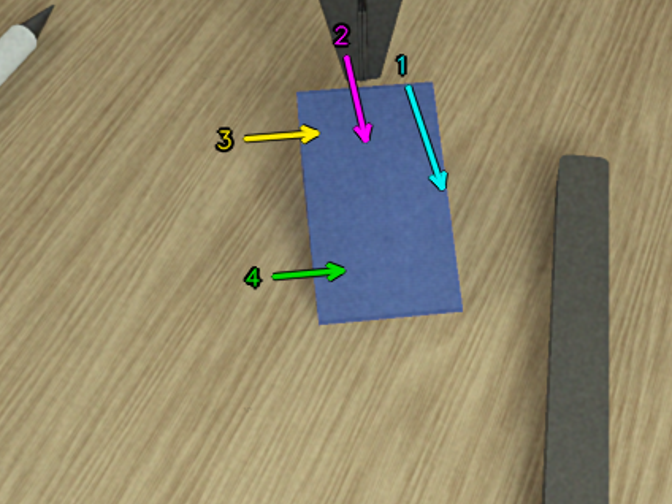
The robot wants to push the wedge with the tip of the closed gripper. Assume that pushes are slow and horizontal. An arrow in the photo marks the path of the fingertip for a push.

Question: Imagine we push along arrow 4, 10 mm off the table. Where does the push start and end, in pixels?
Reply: From [274, 276] to [341, 270]

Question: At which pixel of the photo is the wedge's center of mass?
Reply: [374, 189]

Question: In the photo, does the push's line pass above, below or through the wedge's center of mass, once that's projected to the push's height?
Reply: Below it

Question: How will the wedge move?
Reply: It slides, and turns counterclockwise by about 15° (seen from above).
